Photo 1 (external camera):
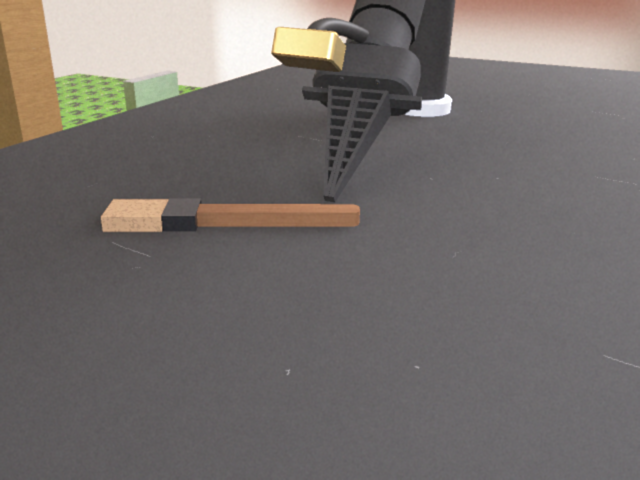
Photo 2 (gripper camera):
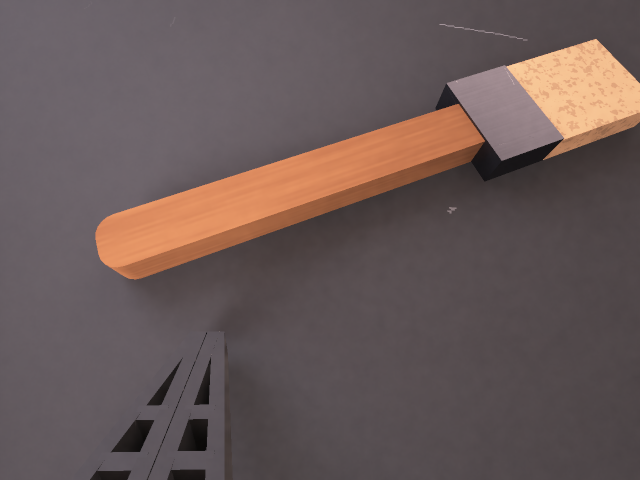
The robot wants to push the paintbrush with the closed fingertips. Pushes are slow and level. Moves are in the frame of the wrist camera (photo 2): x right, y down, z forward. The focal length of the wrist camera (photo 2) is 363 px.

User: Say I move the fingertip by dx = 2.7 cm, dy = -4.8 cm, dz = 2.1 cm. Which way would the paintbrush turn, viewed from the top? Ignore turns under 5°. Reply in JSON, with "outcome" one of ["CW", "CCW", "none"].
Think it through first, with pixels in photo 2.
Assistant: The push goes from (209, 342) to (307, 184).
In photo 2, it goes mostly up.
The center of mass is at (436, 142).
The push's line passes left of the center of mass.
Pushing up, left of the center of mass, turns it clockwise.
Answer: {"outcome": "CW"}

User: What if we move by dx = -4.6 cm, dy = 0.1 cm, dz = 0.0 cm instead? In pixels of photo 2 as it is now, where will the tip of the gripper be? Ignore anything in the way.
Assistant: (46, 345)
